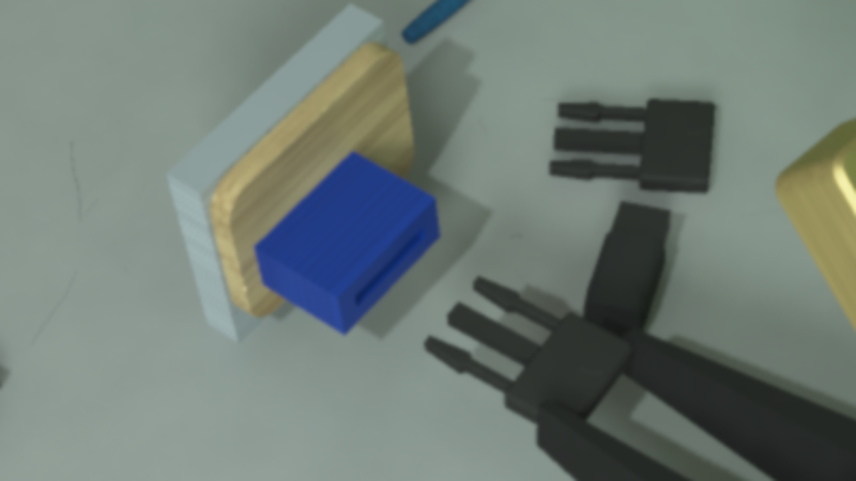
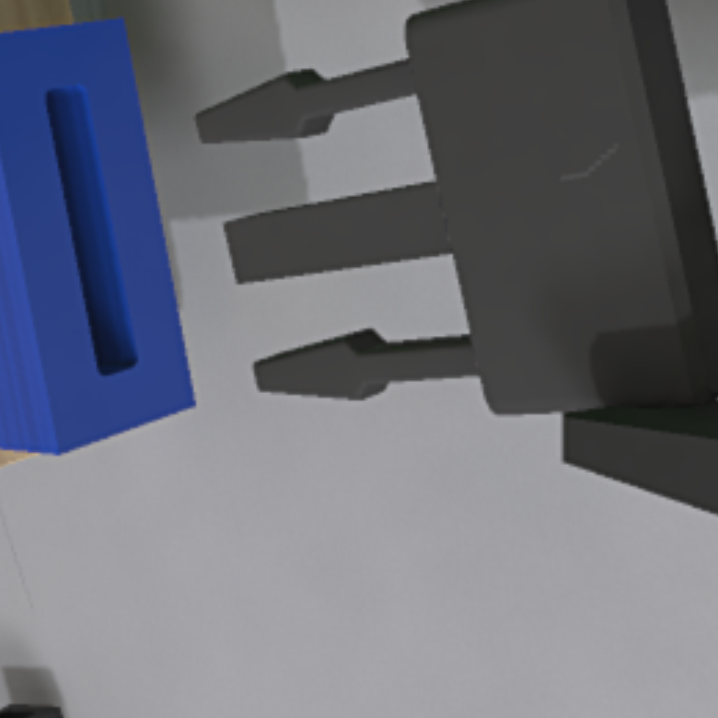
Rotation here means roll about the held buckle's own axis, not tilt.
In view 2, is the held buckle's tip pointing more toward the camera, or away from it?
away
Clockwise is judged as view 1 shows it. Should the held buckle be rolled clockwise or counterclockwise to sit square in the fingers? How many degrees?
clockwise, 11 deg
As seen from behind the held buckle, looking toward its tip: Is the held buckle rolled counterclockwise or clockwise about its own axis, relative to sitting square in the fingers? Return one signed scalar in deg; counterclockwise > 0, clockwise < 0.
11
